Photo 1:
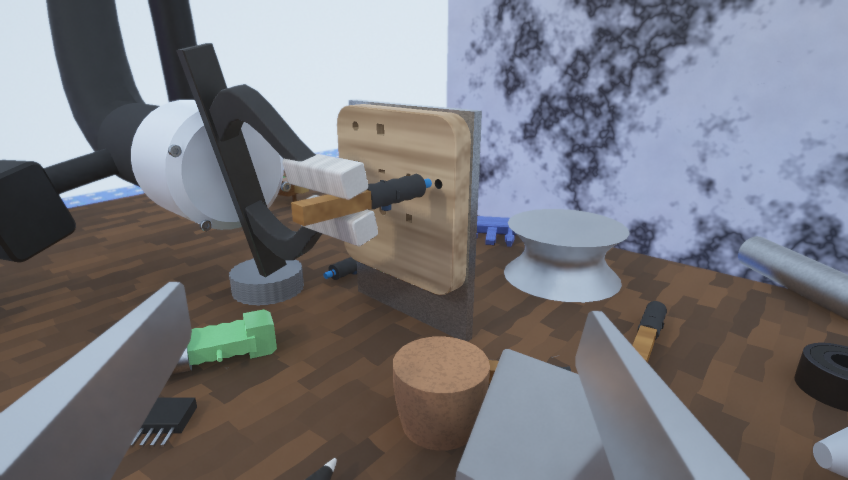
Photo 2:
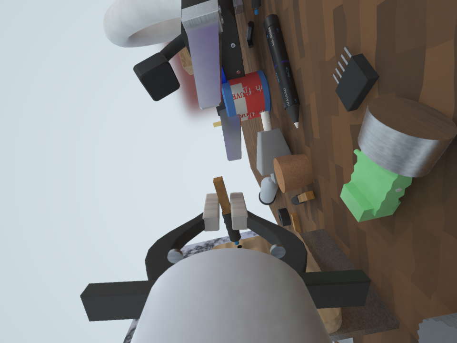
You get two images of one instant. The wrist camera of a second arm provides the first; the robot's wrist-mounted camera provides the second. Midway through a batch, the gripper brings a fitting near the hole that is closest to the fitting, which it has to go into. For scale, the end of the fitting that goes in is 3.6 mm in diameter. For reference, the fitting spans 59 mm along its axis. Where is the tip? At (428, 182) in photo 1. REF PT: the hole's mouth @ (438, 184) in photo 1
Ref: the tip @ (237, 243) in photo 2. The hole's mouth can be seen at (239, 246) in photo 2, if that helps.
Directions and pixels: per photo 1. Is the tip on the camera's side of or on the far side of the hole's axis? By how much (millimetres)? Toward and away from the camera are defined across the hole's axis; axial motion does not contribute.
0.5 mm to the far side
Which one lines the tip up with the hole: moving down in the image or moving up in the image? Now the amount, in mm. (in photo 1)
1.4 mm down
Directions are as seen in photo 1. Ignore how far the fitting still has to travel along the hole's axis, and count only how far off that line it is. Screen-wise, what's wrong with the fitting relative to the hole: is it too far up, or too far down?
It's too far up on the screen.
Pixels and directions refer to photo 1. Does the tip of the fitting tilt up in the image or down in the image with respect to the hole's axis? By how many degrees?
1° down
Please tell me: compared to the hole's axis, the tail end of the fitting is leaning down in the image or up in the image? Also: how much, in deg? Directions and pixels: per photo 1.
1° up
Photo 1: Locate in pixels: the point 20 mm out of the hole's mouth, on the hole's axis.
(403, 193)
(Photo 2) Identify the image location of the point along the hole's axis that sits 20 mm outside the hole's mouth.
(234, 227)
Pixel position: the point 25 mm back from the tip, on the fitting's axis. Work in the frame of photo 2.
(229, 218)
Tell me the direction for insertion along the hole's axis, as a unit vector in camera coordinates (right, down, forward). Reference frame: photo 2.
[0.24, 0.91, 0.35]
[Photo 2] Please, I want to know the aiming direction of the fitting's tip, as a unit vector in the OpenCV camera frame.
[0.24, 0.89, 0.38]
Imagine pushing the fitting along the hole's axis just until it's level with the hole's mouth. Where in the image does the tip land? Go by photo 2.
(238, 247)
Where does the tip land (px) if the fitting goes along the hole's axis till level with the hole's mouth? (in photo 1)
(436, 180)
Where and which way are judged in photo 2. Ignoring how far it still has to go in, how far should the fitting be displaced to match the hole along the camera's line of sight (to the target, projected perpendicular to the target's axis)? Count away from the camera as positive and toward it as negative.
+0.9 mm
